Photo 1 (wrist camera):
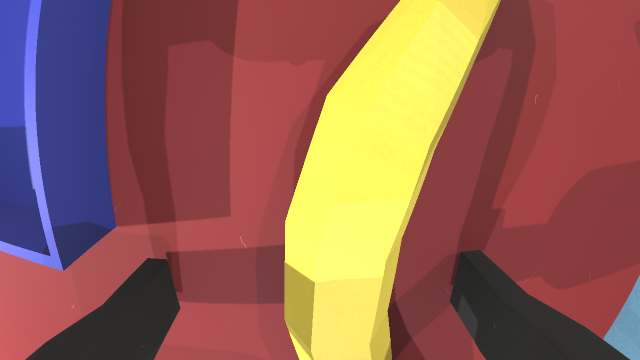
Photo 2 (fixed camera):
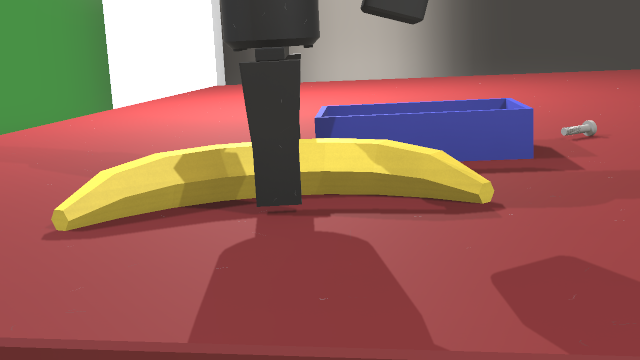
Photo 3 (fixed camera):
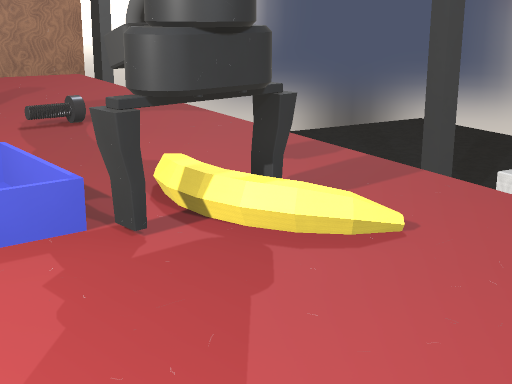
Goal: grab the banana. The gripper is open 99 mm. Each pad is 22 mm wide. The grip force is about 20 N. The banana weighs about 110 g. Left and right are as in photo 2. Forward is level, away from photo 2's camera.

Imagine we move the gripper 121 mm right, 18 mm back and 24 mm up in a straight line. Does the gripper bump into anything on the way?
No.
